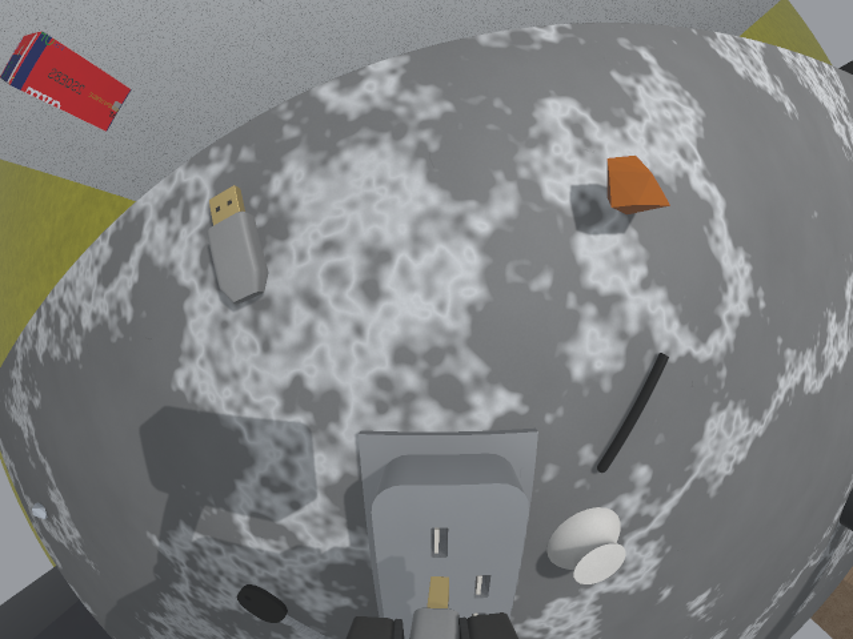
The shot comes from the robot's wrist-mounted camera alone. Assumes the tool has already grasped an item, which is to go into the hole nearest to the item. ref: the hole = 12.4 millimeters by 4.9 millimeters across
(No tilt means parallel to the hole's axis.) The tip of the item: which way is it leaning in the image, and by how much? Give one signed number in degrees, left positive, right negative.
-4°

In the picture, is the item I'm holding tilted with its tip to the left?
No

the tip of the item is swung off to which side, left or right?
right
